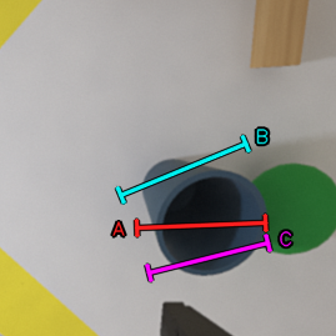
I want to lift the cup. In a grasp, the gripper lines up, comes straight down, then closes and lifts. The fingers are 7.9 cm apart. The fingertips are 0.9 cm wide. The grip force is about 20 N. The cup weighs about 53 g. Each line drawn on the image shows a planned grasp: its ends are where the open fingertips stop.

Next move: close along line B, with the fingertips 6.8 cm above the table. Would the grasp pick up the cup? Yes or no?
No
